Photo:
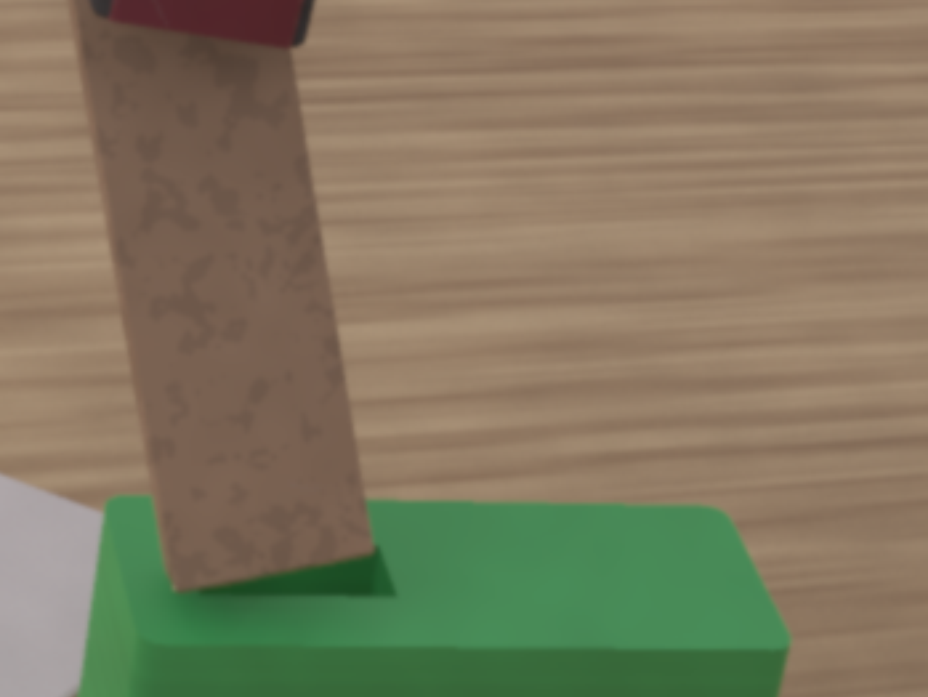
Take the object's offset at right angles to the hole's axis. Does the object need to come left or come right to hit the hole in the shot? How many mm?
Right, 2.2 mm

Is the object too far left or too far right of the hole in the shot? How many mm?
Left, 2.2 mm

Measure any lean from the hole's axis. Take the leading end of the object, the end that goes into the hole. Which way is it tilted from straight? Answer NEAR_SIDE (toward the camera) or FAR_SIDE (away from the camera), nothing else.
NEAR_SIDE

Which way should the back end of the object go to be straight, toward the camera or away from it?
Toward the camera, by 16°.

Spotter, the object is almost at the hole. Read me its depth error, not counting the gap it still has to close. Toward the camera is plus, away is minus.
+5.6 mm

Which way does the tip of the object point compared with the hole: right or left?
Right
